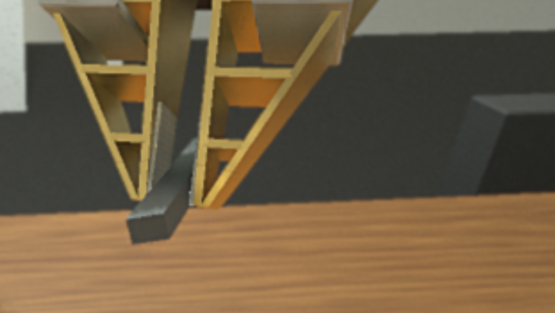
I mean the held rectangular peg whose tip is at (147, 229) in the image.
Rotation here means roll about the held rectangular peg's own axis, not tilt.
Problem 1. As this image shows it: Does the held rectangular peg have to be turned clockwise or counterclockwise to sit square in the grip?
Clockwise

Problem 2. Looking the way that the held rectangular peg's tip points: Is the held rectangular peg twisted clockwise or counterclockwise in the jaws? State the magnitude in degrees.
Clockwise, 16°

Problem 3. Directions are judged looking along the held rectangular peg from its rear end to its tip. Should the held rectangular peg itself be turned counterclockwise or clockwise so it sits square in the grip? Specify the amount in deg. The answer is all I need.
Counterclockwise, 16°

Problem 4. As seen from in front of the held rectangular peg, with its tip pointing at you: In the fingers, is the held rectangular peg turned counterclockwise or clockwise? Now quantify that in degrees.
Counterclockwise, 16°
